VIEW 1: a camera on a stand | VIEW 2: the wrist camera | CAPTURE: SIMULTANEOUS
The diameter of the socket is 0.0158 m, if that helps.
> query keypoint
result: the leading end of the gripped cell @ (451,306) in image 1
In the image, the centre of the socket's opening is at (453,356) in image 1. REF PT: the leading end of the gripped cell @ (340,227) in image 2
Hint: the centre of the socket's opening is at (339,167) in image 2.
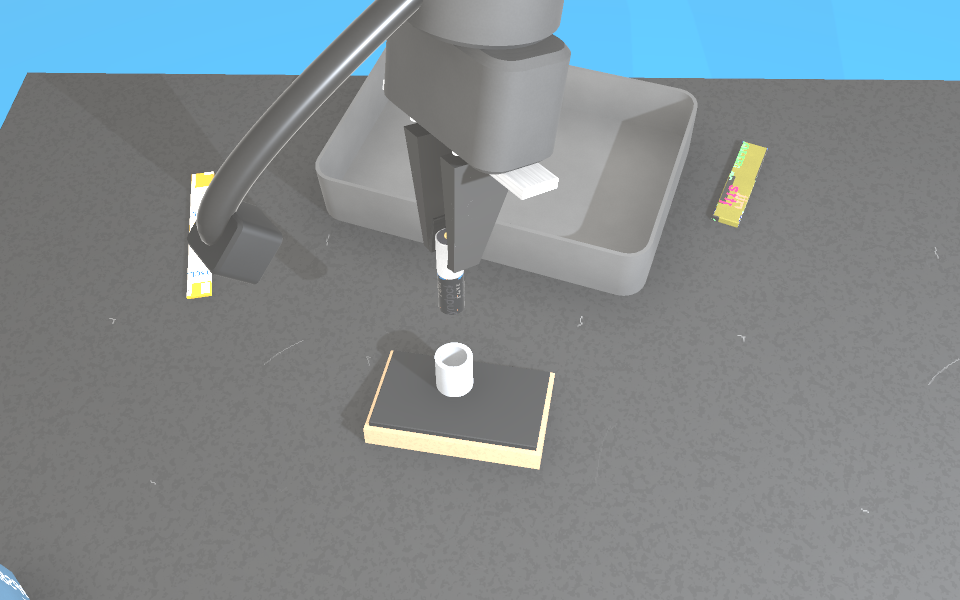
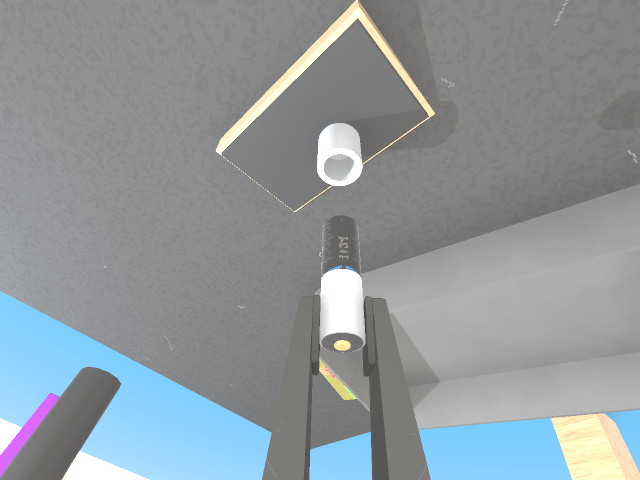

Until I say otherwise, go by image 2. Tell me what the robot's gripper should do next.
It's lined up and straight, so guide it straight in.
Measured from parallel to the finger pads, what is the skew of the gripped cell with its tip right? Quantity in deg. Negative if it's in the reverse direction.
0
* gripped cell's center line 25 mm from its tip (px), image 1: (450,272)
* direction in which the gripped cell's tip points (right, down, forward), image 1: [0.01, 0.71, 0.70]
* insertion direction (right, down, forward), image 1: [0.01, 0.71, 0.70]
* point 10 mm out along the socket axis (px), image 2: (339,180)
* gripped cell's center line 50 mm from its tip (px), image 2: (342,343)
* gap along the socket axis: 41.0 mm
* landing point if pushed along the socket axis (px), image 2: (339,167)
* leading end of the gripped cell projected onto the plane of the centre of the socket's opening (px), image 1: (453,356)
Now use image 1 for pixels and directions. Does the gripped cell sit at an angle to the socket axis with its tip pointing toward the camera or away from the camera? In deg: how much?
0°
